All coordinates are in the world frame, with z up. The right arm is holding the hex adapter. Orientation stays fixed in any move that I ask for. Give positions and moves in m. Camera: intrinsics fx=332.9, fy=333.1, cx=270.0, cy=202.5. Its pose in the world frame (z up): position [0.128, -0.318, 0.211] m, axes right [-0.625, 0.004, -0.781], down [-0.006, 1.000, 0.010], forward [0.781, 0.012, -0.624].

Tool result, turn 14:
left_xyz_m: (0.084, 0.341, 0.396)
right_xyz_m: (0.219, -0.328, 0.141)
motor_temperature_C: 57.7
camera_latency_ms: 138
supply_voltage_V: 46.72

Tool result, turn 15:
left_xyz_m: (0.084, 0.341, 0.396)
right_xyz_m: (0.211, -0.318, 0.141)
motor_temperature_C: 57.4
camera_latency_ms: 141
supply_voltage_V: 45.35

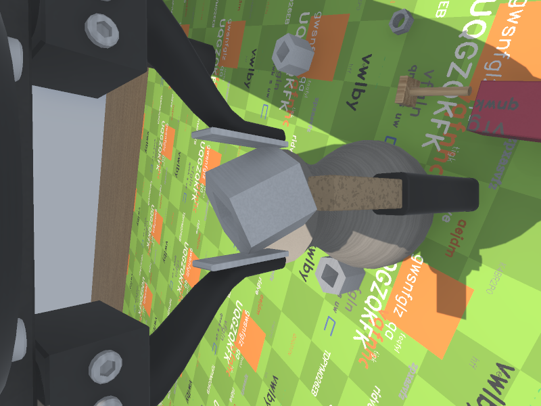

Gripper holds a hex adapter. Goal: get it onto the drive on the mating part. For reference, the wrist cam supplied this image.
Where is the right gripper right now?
(0.211, -0.318, 0.141)

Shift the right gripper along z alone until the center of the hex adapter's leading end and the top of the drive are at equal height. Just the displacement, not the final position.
(0.000, 0.000, -0.017)
